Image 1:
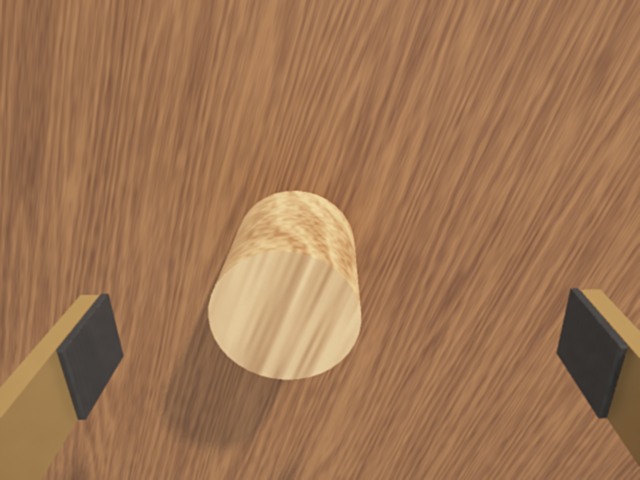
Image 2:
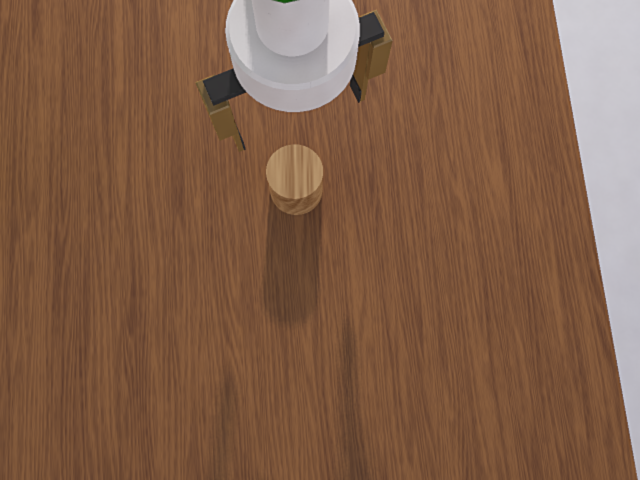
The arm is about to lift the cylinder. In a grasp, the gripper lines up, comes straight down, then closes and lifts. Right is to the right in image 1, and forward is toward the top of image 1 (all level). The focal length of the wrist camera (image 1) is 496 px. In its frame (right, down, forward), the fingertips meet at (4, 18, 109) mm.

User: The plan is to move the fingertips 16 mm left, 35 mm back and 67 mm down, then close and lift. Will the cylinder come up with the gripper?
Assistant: Yes

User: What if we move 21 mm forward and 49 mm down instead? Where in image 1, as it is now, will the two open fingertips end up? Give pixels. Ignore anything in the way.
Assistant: (170, 169) and (506, 163)

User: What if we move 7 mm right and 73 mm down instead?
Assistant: (215, 206) and (494, 201)
